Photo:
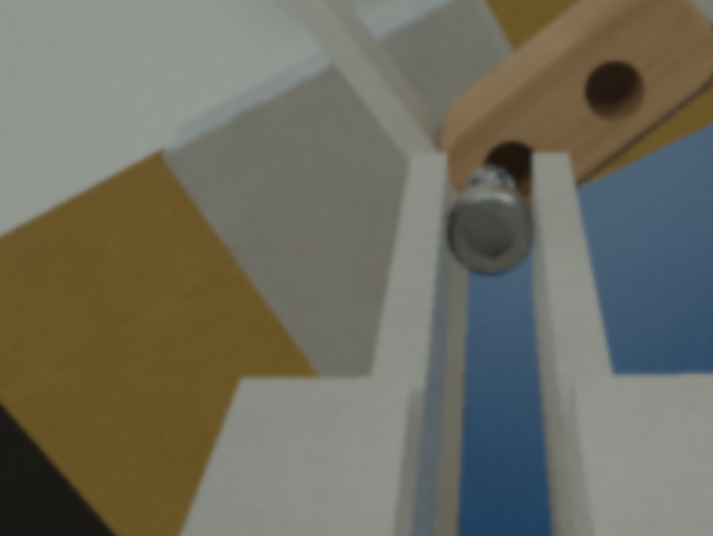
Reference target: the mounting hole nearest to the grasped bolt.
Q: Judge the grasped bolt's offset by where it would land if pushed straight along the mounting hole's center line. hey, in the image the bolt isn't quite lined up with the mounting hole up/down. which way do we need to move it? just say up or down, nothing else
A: up

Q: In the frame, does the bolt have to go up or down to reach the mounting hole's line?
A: It has to go up in the frame.

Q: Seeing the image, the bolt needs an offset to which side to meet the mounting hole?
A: The right

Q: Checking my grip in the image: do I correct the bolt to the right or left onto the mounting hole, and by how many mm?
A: Right, 3.5 mm
